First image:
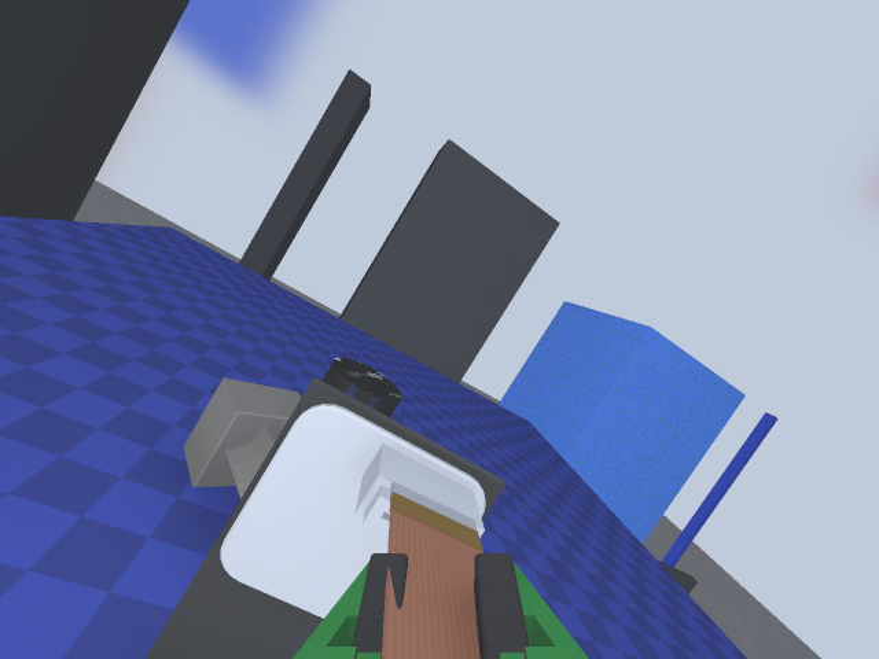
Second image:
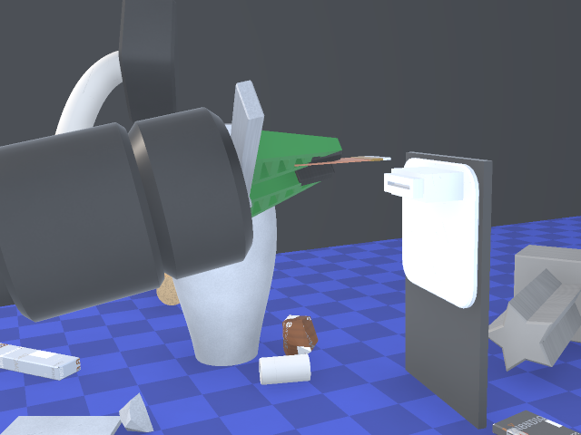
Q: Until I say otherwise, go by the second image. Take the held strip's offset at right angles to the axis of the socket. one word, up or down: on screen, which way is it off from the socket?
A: up

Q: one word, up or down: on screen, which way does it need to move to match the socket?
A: down

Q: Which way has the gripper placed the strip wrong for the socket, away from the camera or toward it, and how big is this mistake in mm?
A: Away from the camera, 3.4 mm.

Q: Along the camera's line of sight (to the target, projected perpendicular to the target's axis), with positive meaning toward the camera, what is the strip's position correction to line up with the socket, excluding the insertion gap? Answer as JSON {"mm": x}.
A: {"mm": 3.4}

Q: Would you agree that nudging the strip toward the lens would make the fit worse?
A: No

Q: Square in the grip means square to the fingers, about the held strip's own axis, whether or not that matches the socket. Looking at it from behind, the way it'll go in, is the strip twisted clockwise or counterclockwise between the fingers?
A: clockwise
